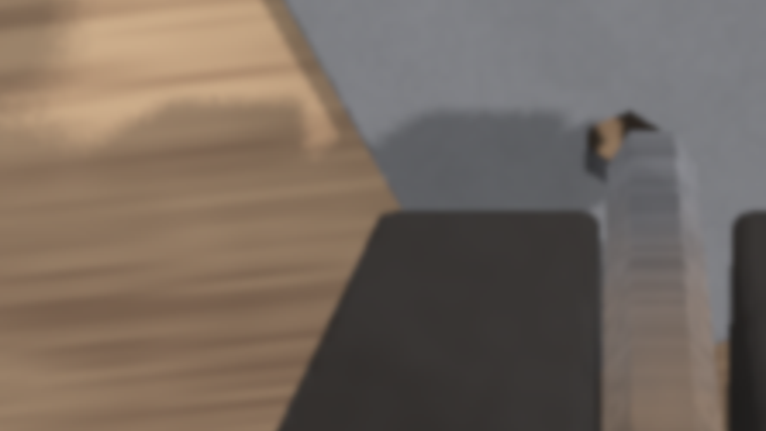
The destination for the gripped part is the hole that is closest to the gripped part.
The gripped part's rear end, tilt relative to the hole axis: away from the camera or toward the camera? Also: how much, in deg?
0.0°
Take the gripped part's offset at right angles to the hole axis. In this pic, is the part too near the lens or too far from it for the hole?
Too near
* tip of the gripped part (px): (651, 164)
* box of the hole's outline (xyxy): [584, 112, 667, 192]
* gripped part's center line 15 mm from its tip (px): (656, 284)
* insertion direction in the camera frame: [0.00, -0.40, 0.92]
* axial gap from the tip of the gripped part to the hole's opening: 5.6 mm
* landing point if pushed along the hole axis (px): (650, 127)
